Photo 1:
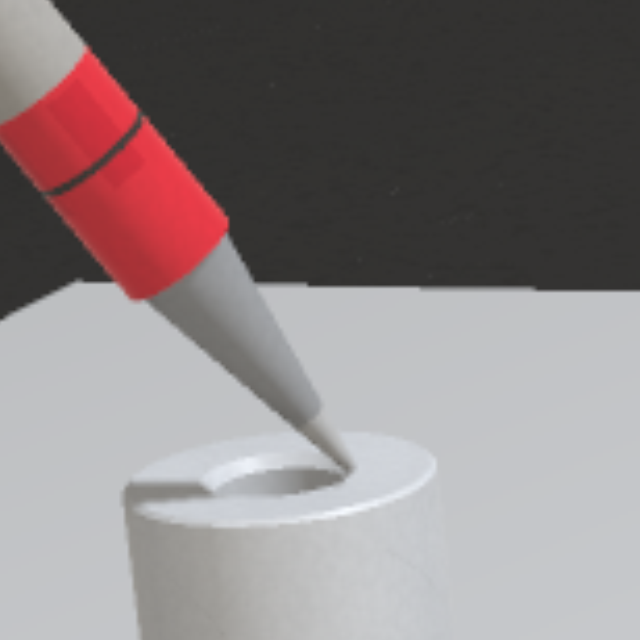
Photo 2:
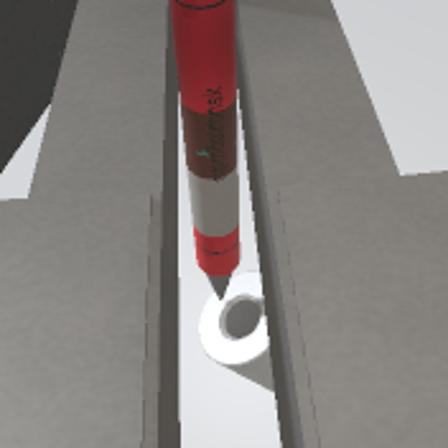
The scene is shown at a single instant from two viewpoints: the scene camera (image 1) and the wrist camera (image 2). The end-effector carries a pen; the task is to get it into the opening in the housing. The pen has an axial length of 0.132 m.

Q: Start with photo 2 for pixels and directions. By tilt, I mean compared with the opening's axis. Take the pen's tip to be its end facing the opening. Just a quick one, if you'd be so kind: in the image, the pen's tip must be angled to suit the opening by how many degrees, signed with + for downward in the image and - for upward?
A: -20°

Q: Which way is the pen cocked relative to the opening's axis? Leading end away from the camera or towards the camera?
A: away

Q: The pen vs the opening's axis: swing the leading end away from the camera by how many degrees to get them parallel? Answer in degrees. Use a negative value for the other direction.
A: -25

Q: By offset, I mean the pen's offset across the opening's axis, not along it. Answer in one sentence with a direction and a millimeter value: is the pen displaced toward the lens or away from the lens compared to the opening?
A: It is displaced 7.3 mm away from the lens.
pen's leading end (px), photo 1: x=350, y=466
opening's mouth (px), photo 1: x=278, y=474
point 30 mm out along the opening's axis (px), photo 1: x=235, y=108
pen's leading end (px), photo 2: x=220, y=298
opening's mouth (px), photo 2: x=240, y=317
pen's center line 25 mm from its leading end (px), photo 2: x=217, y=251
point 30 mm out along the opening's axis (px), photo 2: x=166, y=269
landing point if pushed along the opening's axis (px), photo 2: x=224, y=300
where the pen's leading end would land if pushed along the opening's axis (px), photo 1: x=352, y=483

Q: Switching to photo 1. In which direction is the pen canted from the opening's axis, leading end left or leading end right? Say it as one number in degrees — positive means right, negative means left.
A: 31

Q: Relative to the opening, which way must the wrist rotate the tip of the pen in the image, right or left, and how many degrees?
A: Left, 31 degrees
